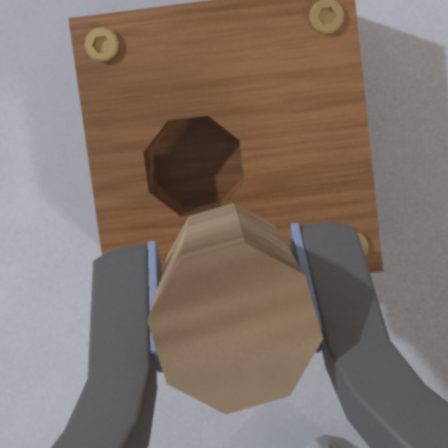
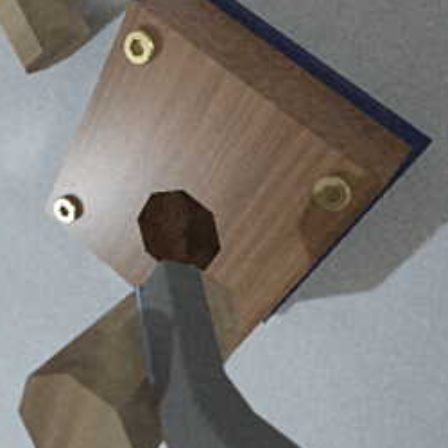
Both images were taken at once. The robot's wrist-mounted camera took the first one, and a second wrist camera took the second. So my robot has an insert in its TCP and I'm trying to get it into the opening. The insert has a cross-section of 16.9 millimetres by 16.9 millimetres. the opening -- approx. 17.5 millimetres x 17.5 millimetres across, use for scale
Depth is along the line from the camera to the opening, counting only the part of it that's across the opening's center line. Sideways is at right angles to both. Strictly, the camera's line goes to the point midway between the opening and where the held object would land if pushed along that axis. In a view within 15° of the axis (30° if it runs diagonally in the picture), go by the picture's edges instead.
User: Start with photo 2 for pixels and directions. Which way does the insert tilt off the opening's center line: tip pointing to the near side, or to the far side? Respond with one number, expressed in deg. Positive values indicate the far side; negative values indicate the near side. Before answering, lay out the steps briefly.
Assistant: If it were straight, the insert would be seen about 41° from end-on
It's seen about 40° from end-on
Its back end leans 41 - 40 = 1° to the near side, so its tip points to the far side
Answer: 1
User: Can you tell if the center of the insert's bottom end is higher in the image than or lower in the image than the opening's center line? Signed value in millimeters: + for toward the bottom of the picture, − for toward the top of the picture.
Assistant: 12.6
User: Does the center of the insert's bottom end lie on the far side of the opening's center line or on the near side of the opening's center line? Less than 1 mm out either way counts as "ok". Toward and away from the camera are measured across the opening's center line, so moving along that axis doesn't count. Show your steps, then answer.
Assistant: Tip at (192, 315), opening at (177, 233)
Gap along the axis ≈ 20.6 mm
Pushed straight in, it lands at (243, 263)
Its miss has a component of 29.2 px to the near side
Scale that way ≈ 4.26 px/mm
Offset = 29.2 / 4.26 = 6.9 mm
Answer: near side
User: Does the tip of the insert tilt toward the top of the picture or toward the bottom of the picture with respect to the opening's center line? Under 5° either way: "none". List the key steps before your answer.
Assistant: Tip at (192, 315)
30 mm back along its center line: (84, 425)
If it were straight, that would be at (81, 428)
The difference has a component of 1.2 px toward the top of the picture
At about 8.08 px/mm, that's 1.2 / 8.08 = 0.1 mm
Its back end leans asin(0.1 / 30) = 0° that way
Answer: none
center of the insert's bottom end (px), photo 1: (227, 262)
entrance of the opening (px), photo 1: (194, 166)
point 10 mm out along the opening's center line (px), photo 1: (190, 170)
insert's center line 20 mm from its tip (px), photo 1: (231, 298)
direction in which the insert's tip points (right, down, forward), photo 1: [-0.02, -0.09, 1.00]
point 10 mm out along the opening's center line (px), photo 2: (151, 253)
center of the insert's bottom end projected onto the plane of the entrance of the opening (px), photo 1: (227, 237)
